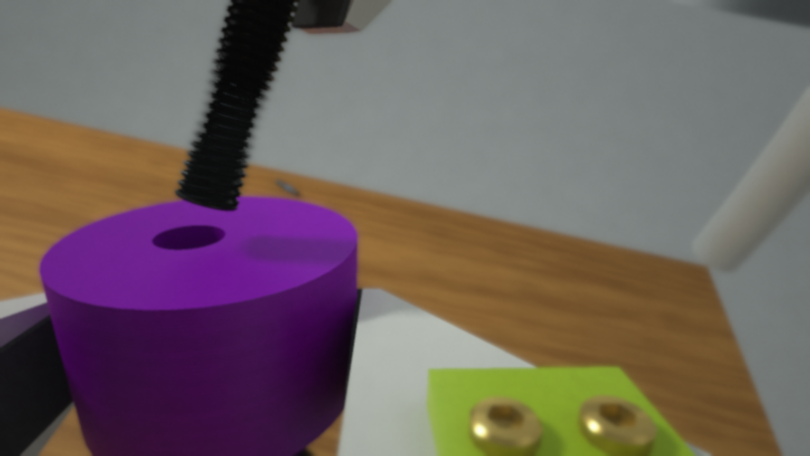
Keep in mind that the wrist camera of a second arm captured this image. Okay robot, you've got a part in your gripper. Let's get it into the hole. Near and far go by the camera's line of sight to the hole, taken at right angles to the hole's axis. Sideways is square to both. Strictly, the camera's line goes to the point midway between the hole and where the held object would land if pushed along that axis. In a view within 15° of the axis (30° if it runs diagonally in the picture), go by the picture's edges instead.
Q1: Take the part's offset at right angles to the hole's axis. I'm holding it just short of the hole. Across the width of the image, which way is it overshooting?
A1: To the right.
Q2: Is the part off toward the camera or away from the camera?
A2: toward the camera
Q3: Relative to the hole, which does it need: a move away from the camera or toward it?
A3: away
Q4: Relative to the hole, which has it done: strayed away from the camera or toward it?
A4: toward
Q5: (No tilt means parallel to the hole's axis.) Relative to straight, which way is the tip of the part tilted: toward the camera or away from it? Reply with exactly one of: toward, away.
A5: toward
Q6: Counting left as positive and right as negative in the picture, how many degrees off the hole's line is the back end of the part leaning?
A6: -20.5°
